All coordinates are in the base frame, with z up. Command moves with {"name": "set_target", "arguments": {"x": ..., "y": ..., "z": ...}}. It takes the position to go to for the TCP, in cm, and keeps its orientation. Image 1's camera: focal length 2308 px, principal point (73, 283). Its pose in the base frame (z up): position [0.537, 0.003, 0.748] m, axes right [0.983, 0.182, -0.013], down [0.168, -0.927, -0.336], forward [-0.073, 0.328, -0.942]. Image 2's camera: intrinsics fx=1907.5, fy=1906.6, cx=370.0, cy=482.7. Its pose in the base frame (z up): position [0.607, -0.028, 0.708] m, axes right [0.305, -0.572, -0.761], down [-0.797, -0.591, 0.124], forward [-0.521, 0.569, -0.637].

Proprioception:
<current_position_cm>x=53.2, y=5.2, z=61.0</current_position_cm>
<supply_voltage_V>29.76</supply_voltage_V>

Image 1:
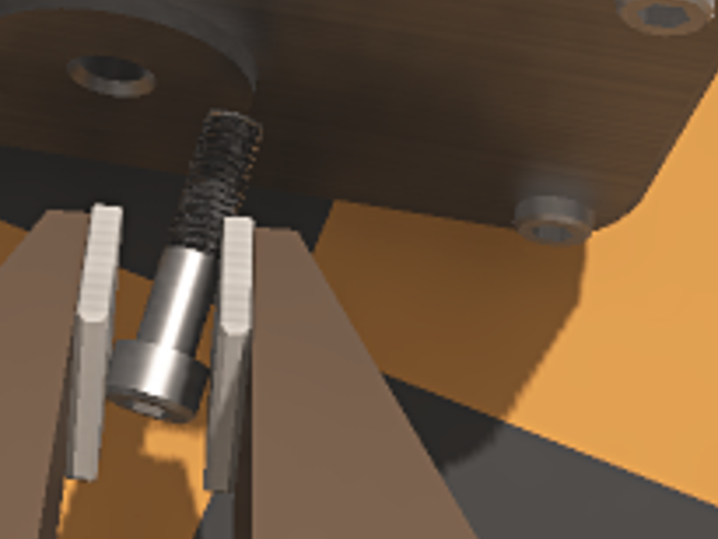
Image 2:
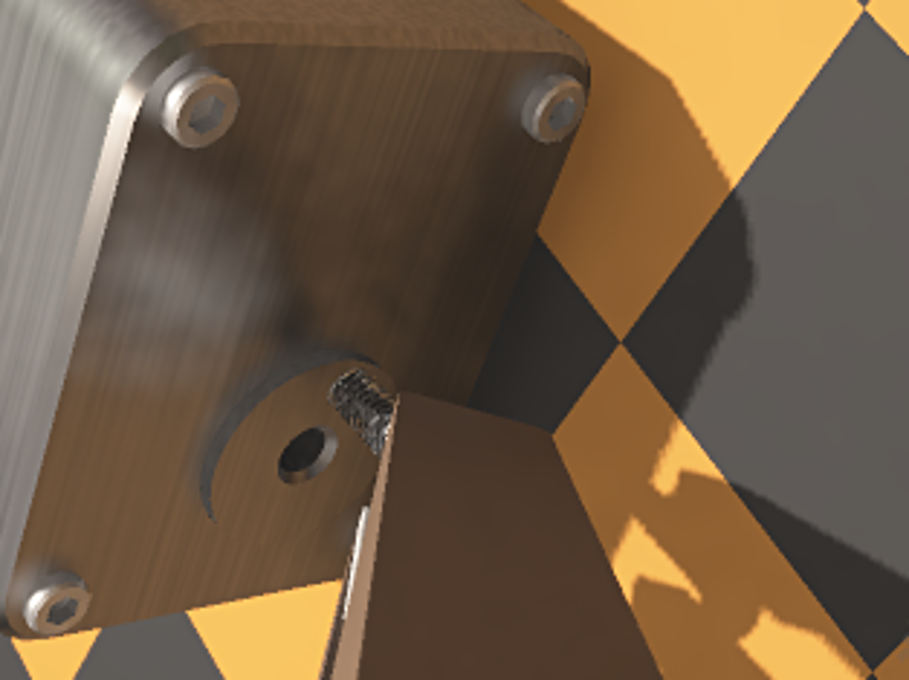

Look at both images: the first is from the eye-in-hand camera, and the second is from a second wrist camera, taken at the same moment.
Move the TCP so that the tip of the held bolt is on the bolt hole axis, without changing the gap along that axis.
{"name": "set_target", "arguments": {"x": 52.4, "y": 5.2, "z": 60.9}}

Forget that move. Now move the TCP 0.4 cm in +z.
{"name": "set_target", "arguments": {"x": 53.2, "y": 5.2, "z": 61.4}}
